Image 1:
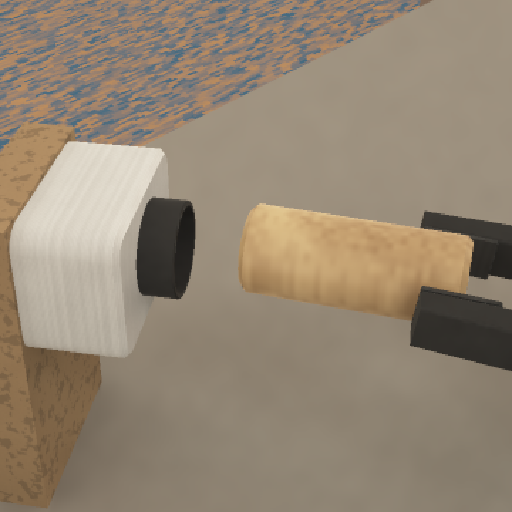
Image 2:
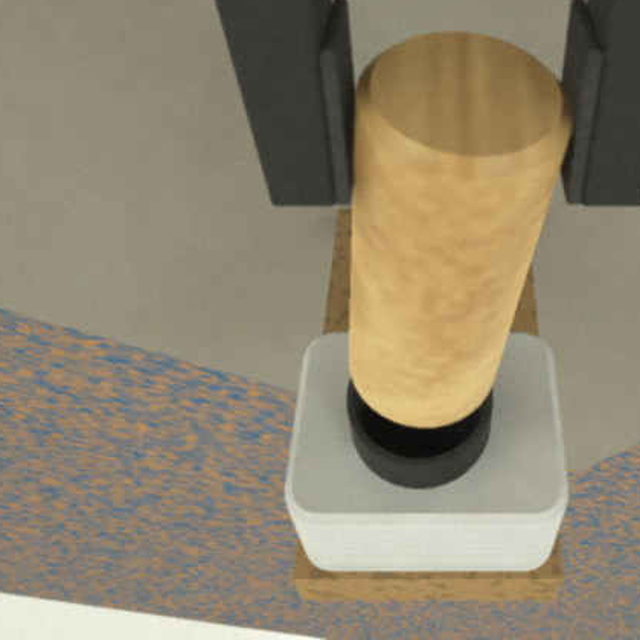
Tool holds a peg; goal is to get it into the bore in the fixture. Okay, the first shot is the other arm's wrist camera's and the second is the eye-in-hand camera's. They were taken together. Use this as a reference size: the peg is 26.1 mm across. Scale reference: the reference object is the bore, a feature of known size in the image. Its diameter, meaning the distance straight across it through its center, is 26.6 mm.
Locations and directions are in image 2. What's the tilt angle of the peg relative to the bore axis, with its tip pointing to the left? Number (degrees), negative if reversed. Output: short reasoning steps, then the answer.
Tip at (422, 362)
50 mm back along its center line: (454, 166)
If it were straight, that would be at (414, 165)
The difference has a component of 39.5 px to the right
At about 7.69 px/mm, that's 39.5 / 7.69 = 5.1 mm
Its tail end leans asin(5.1 / 50) = 6° that way, so its tip points to the left
=> +6

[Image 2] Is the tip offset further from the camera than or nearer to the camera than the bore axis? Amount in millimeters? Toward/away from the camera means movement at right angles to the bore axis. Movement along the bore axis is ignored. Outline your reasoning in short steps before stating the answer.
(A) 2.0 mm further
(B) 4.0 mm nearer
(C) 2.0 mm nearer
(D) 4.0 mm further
Image 2: tip at (422, 362), bore at (419, 393)
Image 1: tip at (248, 246), bore at (185, 249)
Let g be the gap along the axis, d the offset away from image 2's camera, and s the offset to the right in image 2
s ≈ 0.7 mm
In image 2 it looks 5.4 mm out along the axis: 0.46 g + 0.89 d = 5.4
In image 1 it looks 18.4 mm out along the axis: 0.98 g + 0.13 d - 0.16 s = 18.4
Solving: g = 19.4 mm, d = -4.0 mm
=> B
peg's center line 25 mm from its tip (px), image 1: (332, 260)
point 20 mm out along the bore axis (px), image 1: (251, 256)
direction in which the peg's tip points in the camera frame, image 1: [-0.96, -0.14, 0.24]
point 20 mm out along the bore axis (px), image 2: (417, 340)
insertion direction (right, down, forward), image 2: [0.00, 0.69, 0.73]
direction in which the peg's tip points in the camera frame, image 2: [-0.10, 0.68, 0.72]
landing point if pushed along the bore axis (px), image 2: (423, 412)
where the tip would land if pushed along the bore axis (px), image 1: (183, 240)
